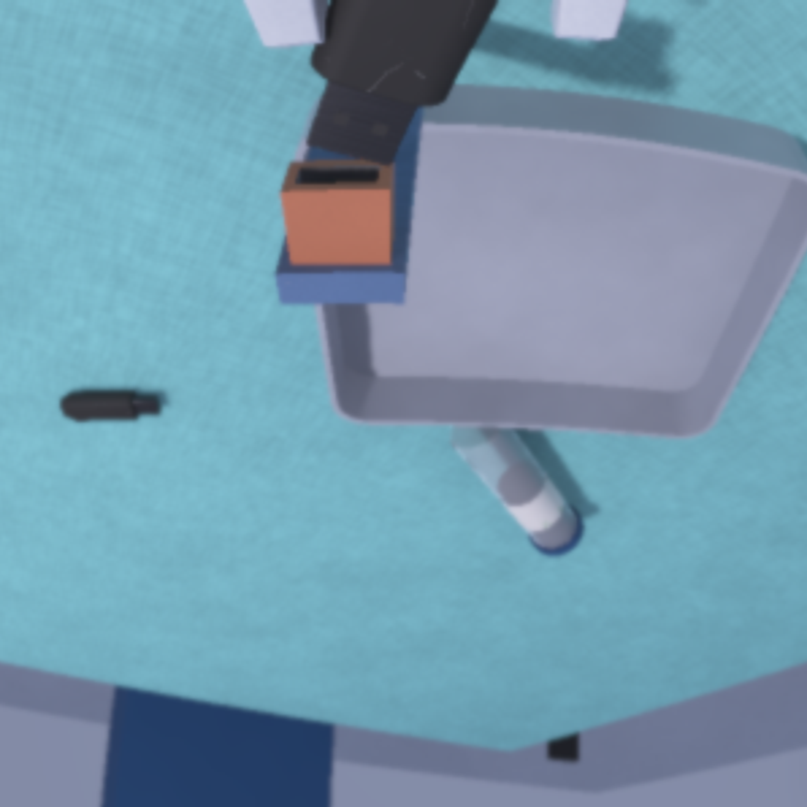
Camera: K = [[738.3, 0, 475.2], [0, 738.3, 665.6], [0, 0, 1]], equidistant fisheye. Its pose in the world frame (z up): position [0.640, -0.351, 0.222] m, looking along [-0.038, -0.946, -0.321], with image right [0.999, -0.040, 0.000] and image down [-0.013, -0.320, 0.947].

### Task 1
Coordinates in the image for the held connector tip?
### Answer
(349, 148)
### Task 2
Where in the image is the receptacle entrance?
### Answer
(337, 174)
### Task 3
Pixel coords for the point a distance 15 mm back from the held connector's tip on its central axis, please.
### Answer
(386, 60)
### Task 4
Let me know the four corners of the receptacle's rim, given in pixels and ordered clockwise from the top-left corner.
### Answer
(299, 167), (380, 165), (377, 183), (294, 184)
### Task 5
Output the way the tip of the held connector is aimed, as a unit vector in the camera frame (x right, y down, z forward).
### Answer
[-0.40, 0.28, 0.87]
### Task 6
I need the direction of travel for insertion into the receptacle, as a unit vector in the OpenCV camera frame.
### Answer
[-0.07, 0.32, 0.94]
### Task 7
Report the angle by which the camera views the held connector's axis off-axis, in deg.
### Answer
58
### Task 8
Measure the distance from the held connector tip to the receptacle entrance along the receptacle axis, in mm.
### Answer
10.5
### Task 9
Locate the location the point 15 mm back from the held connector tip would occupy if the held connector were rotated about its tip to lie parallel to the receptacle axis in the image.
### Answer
(345, 54)
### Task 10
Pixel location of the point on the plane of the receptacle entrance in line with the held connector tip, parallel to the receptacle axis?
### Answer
(353, 206)
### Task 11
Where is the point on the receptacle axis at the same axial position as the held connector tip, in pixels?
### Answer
(333, 118)
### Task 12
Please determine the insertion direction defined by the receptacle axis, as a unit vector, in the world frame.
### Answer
[-0.11, -0.99, 0.00]
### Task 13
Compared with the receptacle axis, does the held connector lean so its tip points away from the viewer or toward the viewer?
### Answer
Away
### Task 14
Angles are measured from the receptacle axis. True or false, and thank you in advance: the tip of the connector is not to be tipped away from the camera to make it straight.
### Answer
True
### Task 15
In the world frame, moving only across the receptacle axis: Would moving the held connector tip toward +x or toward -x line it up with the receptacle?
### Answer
-x
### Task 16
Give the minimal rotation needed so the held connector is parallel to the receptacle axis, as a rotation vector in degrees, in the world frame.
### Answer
[-1, 0, 20]
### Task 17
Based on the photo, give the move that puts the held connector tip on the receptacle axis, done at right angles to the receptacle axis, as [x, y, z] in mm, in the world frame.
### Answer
[-3.3, 0.4, -9.1]
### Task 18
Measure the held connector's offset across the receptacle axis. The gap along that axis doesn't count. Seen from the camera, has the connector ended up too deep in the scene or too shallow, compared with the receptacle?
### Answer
Too shallow
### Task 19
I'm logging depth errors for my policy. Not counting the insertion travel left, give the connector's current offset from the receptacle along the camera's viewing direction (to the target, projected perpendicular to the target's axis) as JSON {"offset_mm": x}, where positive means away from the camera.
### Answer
{"offset_mm": -9.5}
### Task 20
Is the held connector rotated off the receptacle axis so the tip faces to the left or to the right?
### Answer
Left
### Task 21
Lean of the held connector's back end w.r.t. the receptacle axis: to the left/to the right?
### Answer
Right
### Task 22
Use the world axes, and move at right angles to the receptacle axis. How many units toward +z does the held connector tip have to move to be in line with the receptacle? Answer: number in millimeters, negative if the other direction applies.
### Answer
-9.1
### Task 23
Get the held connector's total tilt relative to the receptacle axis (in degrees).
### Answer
20
